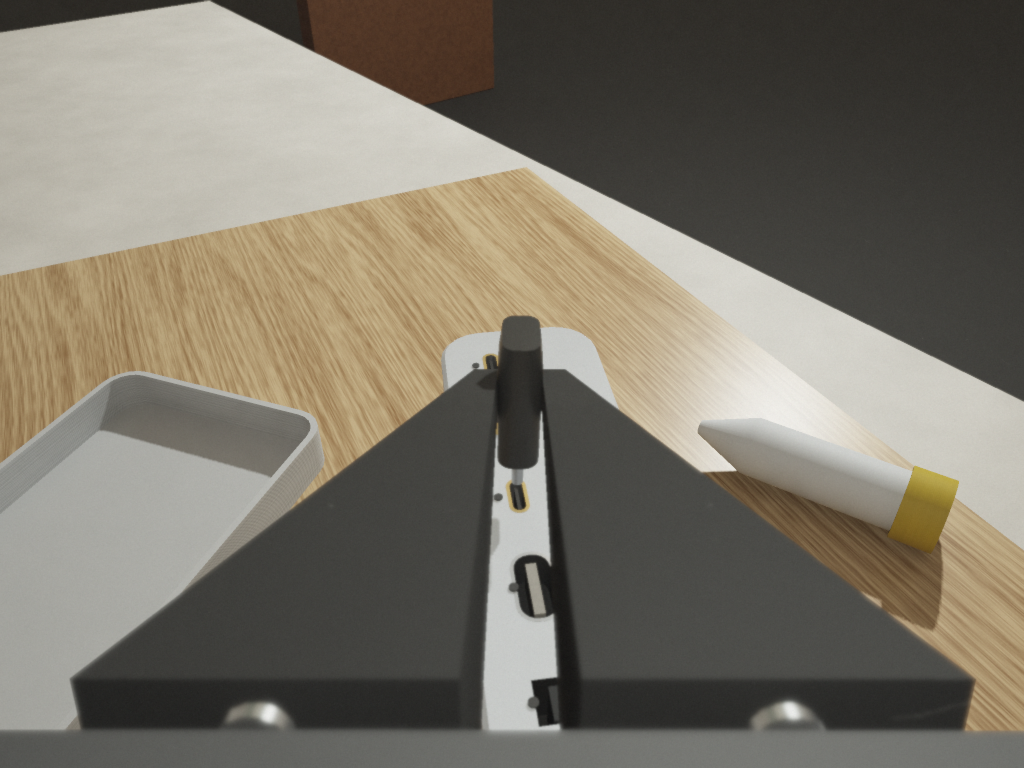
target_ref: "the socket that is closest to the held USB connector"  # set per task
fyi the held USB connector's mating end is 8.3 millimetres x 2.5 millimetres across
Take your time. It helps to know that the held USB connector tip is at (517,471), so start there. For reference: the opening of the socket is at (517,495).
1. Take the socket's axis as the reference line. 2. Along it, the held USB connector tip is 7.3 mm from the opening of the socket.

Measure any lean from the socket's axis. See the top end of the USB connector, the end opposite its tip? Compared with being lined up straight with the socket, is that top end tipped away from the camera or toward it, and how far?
Toward the camera, 3.0 degrees.
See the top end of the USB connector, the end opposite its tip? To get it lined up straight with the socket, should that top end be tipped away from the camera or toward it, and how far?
Away from the camera, 3.0 degrees.
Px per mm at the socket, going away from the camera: 3.3
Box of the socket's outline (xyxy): [509, 481, 526, 510]
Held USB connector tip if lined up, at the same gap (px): (517,471)
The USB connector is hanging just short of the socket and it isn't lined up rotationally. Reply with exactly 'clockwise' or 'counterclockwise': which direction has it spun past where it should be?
clockwise
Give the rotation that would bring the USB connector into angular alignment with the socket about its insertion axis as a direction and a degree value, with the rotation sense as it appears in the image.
anticlockwise 8.0 deg
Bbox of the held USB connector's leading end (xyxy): [511, 457, 523, 485]
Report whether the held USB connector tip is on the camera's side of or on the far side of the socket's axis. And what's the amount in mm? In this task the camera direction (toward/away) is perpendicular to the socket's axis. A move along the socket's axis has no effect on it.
0.0 mm
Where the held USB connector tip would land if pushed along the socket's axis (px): (517,495)
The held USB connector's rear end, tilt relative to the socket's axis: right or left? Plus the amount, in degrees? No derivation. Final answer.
1.4° right
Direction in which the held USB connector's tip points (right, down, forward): [-0.02, 0.76, 0.65]
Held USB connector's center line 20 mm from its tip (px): (519,401)
